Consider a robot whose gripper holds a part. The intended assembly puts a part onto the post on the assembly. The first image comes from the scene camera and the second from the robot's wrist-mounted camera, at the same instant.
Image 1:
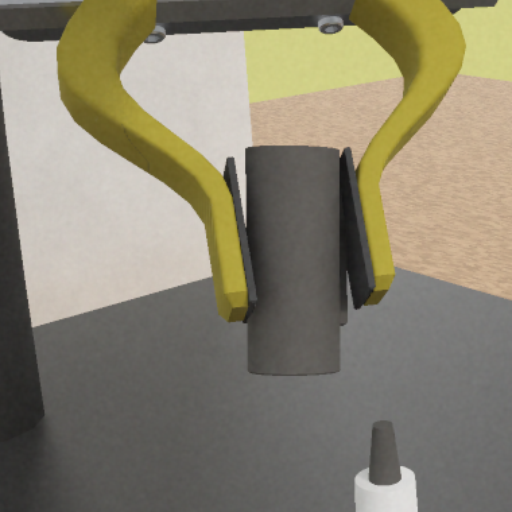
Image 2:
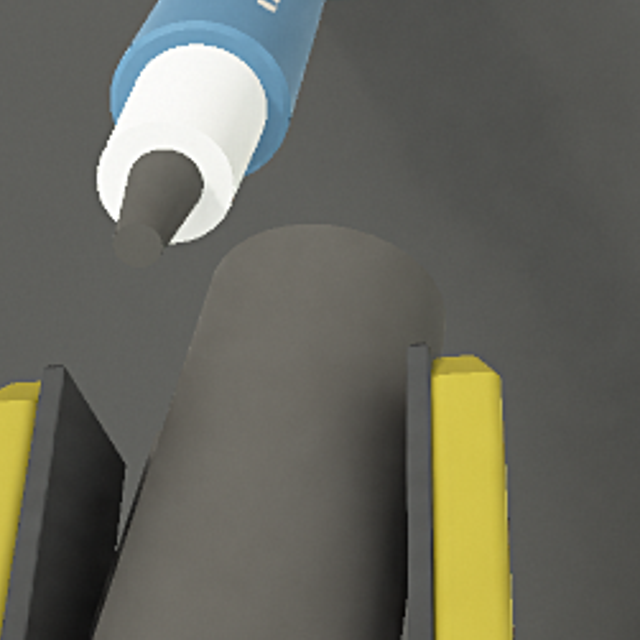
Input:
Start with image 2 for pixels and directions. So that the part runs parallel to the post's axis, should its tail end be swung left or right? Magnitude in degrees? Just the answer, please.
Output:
Right, 0.2°
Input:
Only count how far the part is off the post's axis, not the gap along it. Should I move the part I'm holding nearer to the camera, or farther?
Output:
I should move it farther.
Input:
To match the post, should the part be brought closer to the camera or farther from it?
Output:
Farther
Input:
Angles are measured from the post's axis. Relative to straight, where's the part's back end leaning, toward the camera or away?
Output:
It's leaning away from the camera.
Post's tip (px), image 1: [382, 424]
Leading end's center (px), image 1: [294, 371]
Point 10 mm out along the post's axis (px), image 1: [380, 373]
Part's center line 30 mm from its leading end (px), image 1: [292, 195]
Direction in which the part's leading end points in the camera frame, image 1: [0.00, 1.00, 0.08]
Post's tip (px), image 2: [137, 245]
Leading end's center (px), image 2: [328, 308]
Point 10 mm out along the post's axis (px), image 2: [106, 315]
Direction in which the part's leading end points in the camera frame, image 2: [0.04, -0.58, 0.81]
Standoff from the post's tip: 13.1 mm
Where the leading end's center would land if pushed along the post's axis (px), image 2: [344, 217]
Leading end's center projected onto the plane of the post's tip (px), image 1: [299, 440]
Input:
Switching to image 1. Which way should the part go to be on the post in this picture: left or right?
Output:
right
